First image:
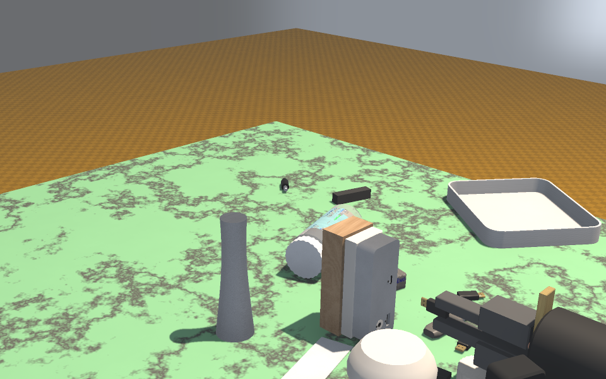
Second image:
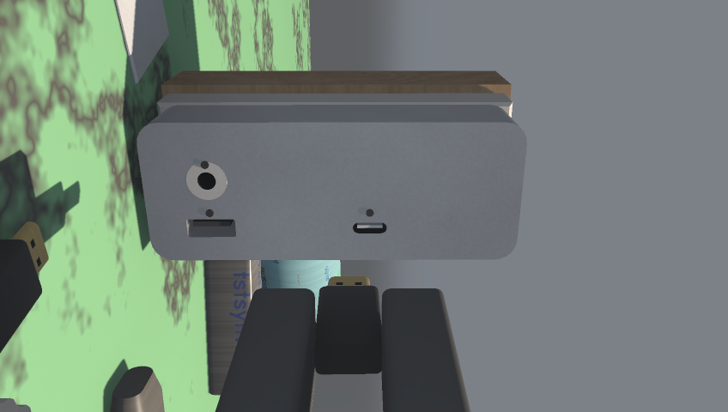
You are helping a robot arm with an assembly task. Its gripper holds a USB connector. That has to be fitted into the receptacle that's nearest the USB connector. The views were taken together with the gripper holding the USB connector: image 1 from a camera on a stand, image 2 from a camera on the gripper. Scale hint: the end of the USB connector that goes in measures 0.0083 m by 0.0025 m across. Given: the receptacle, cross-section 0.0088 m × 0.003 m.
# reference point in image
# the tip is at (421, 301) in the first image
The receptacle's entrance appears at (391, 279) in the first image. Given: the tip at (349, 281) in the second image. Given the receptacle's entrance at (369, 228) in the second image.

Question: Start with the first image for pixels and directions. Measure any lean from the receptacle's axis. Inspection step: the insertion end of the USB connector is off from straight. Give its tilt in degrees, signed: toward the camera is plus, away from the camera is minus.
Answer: -1.7°
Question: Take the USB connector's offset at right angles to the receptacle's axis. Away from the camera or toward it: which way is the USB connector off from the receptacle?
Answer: toward
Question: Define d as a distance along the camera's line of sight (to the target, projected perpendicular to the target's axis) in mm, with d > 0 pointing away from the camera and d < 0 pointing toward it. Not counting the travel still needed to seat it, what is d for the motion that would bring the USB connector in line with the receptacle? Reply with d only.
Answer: 1.4
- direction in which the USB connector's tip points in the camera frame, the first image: [-0.71, -0.26, 0.66]
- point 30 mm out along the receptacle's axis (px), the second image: (371, 285)
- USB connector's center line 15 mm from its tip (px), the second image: (348, 320)
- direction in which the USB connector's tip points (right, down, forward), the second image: [-0.02, -0.35, 0.94]
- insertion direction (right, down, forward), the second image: [0.00, -0.37, 0.93]
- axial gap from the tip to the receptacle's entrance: 37.0 mm
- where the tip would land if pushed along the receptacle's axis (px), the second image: (351, 210)
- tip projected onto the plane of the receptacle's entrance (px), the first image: (387, 286)
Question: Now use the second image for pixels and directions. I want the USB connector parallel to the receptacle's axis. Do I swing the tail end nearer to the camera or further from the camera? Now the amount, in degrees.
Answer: 1.5° further
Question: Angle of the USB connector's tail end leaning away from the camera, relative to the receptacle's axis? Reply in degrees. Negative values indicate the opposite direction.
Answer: -1.5
